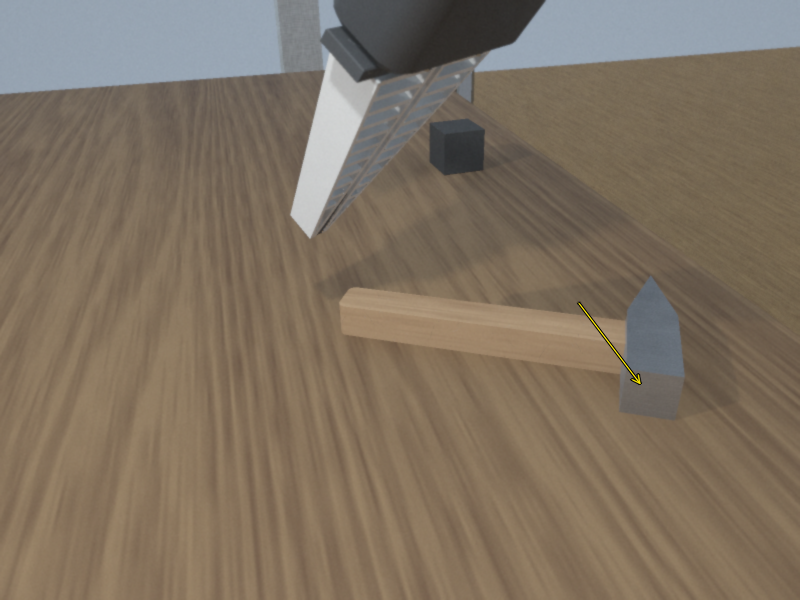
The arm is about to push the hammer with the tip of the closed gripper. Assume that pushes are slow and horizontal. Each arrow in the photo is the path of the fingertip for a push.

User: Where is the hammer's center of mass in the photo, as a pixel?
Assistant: [631, 346]
